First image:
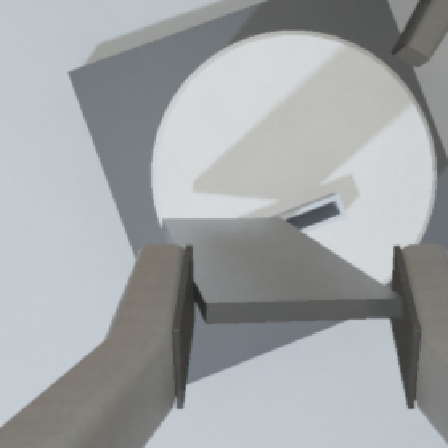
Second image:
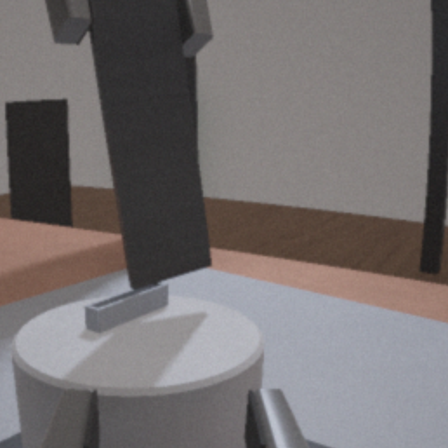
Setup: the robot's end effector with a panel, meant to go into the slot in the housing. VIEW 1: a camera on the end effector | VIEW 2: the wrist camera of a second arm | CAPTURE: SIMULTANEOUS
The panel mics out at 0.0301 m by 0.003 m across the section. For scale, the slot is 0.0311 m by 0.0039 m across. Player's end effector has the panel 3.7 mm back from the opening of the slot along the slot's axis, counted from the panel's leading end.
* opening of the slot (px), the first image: [282, 228]

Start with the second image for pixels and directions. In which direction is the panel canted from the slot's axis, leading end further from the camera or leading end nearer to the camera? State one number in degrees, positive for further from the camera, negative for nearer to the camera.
+0.2
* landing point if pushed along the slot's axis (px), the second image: [172, 287]
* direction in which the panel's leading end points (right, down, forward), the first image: [-0.19, 0.02, 0.98]
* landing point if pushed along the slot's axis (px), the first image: [221, 222]
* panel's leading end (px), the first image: [222, 224]

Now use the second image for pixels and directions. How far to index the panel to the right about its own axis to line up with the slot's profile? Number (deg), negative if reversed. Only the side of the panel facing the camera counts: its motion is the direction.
+21.1
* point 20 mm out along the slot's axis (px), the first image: [290, 235]
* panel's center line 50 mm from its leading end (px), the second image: [150, 125]

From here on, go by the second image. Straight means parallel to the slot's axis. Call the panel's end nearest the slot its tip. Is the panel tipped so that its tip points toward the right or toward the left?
Its tip points toward the right.
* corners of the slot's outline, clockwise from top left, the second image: [89, 305], [154, 282], [163, 284], [98, 308]

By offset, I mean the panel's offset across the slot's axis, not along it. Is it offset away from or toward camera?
Away

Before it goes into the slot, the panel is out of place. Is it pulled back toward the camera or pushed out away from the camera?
Pushed out
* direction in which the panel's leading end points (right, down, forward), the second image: [0.14, 0.94, 0.29]
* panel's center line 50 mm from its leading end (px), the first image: [256, 259]
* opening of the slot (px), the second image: [128, 294]
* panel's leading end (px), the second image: [172, 277]

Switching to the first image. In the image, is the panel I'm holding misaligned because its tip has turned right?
No
